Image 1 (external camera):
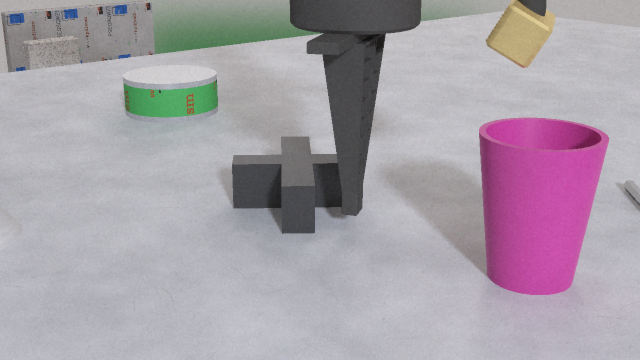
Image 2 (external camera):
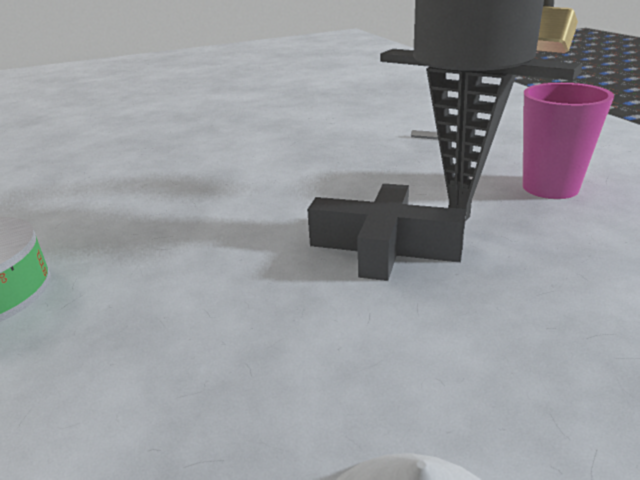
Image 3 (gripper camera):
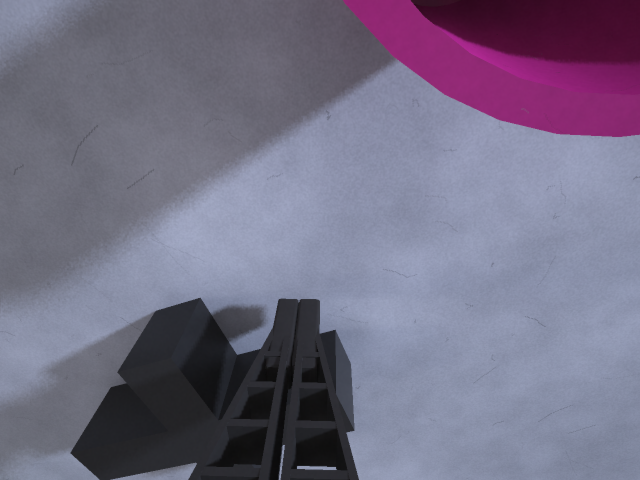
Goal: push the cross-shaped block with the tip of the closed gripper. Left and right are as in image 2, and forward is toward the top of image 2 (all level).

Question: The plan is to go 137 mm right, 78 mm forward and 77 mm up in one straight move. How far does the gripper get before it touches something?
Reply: About 84 mm
